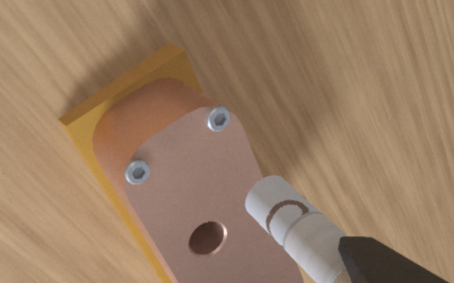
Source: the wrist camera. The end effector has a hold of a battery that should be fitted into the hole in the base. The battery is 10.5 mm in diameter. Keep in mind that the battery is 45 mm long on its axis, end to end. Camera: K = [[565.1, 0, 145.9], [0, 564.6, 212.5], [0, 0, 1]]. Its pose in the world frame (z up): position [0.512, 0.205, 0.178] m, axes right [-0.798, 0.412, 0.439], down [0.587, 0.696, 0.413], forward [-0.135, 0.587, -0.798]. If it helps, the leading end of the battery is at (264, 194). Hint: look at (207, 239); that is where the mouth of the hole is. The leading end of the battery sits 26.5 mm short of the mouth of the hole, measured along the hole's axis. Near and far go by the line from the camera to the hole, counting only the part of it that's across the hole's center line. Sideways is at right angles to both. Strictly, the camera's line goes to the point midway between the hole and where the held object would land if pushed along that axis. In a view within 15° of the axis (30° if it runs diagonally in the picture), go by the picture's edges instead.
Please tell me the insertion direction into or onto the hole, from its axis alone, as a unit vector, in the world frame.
[-0.08, 0.00, -1.00]
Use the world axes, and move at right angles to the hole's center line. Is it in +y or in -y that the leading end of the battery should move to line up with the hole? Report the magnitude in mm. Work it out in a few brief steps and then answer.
Move down in the image ≈ 17.7 mm, along [0.96, 0.28, -0.08]
Move away from the camera ≈ 21.1 mm, along [-0.28, 0.96, 0.02]
y: 17.7 × 0.28 + 21.1 × 0.96 = 25.2 mm
So: 25.2 mm +y
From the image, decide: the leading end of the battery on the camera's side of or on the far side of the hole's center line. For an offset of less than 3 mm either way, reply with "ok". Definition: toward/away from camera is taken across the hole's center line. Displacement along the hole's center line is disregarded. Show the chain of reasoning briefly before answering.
Tip at (264, 194), hole at (207, 239)
Gap along the axis ≈ 26.5 mm
Pushed straight in, it lands at (209, 150)
Its miss has a component of 60.2 px towards the camera
Scale that way ≈ 2.85 px/mm
Offset = 60.2 / 2.85 = 21.1 mm
So: camera's side
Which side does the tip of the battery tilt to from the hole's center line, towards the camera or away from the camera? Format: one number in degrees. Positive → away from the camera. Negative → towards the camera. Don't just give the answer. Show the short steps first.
If it were straight, the battery would be seen about 43° from end-on
It's seen about 50° from end-on
Its back end leans 50 - 43 = 7° away from the camera, so its tip points towards the camera
So: -7
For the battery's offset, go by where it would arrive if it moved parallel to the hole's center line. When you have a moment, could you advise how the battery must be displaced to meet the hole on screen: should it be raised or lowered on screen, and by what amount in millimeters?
Lowered, 17.7 mm
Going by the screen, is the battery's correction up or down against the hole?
The correction is down on the screen.
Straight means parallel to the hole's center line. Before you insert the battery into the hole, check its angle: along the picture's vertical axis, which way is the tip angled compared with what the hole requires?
Up
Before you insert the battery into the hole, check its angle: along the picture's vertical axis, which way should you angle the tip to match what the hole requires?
Down
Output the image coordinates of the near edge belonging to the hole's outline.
(196, 229)
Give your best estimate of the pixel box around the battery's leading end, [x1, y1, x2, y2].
[245, 175, 284, 213]
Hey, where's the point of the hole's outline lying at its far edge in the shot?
(218, 248)
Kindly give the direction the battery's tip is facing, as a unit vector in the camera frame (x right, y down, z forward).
[-0.41, -0.56, 0.73]
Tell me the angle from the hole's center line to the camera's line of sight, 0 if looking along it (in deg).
42
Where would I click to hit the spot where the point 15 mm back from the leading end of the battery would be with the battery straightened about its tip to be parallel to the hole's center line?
(305, 227)
